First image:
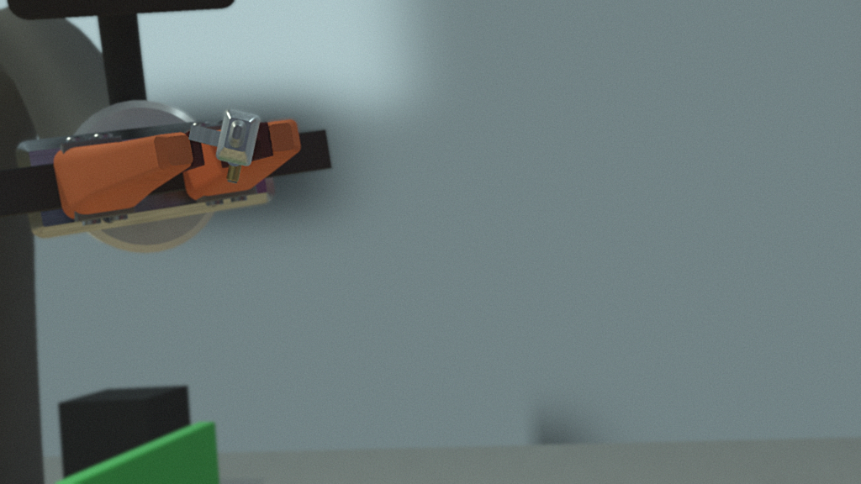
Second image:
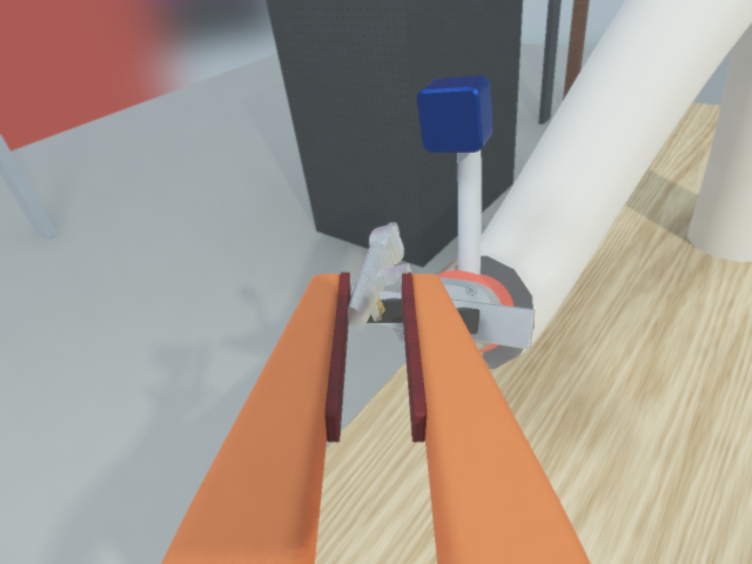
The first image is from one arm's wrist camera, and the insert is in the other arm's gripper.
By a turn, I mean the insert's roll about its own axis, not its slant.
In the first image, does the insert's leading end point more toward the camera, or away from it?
toward
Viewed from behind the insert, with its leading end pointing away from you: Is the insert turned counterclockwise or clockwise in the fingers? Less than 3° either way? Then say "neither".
counterclockwise
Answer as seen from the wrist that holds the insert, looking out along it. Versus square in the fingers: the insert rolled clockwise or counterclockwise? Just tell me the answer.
counterclockwise
